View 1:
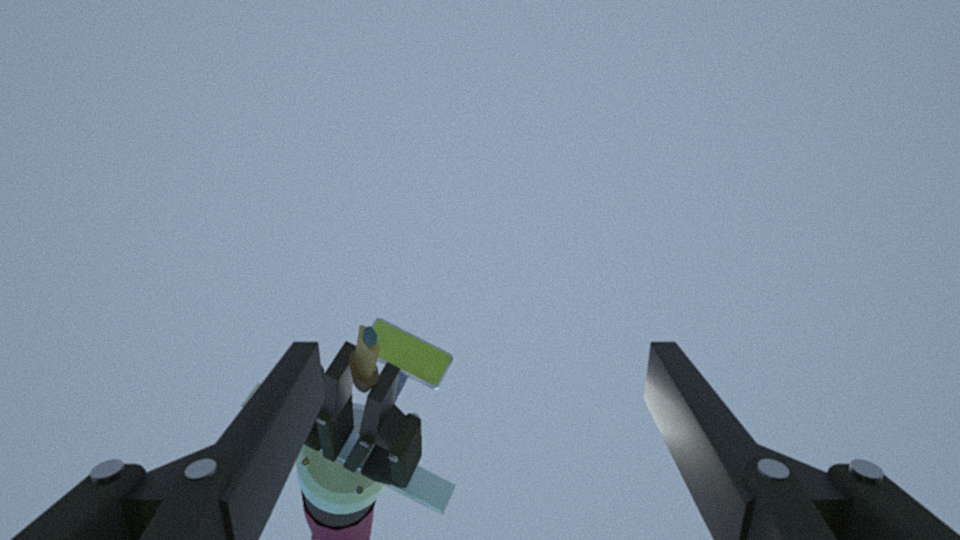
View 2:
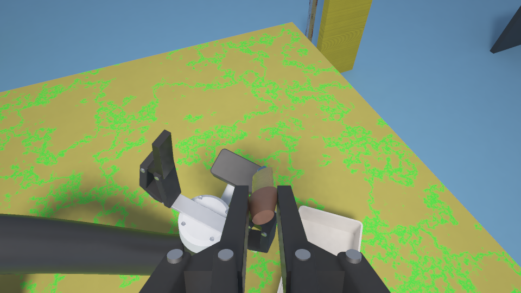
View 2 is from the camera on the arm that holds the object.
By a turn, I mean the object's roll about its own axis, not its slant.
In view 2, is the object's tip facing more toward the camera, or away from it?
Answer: Away

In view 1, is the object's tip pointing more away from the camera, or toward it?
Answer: Toward

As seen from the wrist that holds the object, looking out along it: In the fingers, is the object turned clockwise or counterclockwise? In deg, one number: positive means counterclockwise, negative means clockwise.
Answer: 31

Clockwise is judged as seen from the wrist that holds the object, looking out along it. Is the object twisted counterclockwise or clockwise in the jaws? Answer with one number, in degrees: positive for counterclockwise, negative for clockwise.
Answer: 31
